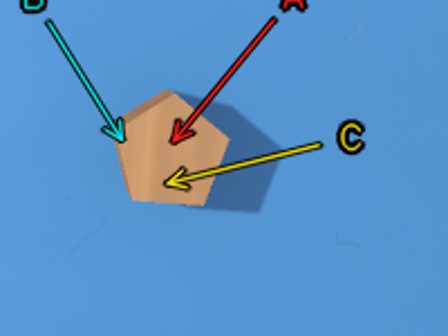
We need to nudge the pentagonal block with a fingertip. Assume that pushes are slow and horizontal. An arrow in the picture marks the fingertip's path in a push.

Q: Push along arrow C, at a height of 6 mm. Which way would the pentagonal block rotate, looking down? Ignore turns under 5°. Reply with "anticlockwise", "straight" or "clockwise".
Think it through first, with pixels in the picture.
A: The push goes from (319, 145) to (168, 183).
In the picture, it goes mostly left.
The center of mass is at (166, 149).
The push's line passes below the center of mass.
Pushing left, below the center of mass, turns it clockwise.
Answer: clockwise
